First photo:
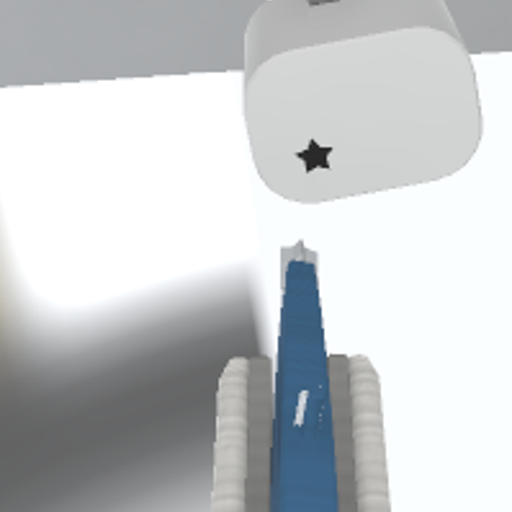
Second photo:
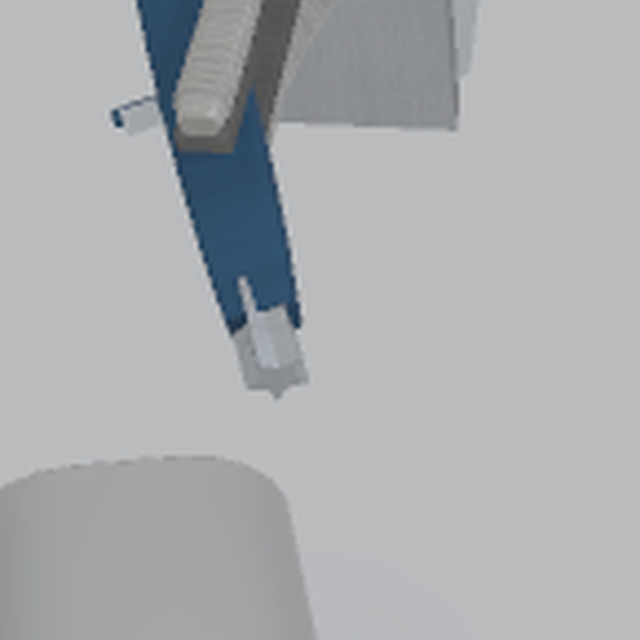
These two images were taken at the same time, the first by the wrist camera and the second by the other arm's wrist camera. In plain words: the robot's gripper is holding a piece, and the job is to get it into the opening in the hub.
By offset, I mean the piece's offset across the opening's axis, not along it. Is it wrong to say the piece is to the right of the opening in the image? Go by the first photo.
Yes
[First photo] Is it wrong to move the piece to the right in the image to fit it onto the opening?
No
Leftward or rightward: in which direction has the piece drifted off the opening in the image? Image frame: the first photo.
Leftward
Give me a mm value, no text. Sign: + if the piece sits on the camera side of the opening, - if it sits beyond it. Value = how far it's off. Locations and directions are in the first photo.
-7.8
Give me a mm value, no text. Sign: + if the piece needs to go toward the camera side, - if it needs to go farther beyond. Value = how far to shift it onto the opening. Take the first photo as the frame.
7.8
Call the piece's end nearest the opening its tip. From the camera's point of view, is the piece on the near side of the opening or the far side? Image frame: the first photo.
The far side.
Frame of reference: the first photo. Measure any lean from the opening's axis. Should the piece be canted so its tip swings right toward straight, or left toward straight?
Left
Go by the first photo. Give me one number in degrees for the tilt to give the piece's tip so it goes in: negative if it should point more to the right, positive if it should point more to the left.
+2°
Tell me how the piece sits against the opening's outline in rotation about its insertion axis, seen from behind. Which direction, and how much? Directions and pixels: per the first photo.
Clockwise, 20 degrees
